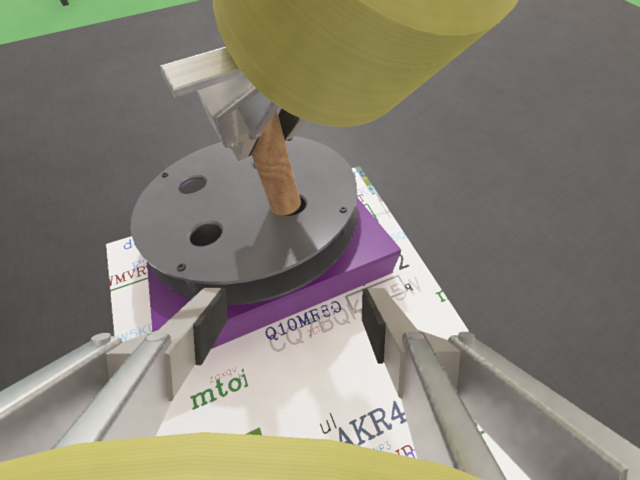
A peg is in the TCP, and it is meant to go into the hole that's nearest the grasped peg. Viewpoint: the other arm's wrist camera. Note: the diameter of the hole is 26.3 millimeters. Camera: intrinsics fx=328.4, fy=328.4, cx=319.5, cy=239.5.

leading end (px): [285, 204]
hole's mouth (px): [290, 204]
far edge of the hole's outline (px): [288, 194]
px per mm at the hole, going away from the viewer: 0.7
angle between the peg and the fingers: 46 degrees
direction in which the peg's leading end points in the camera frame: [0.15, 0.65, 0.74]
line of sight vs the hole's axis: 50 degrees
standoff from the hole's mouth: 1 mm
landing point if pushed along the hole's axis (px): [285, 205]
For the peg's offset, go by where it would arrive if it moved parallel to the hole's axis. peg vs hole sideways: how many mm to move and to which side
4 mm, right
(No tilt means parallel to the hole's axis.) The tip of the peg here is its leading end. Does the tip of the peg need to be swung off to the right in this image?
No.
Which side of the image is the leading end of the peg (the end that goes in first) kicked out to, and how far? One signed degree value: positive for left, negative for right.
-4°
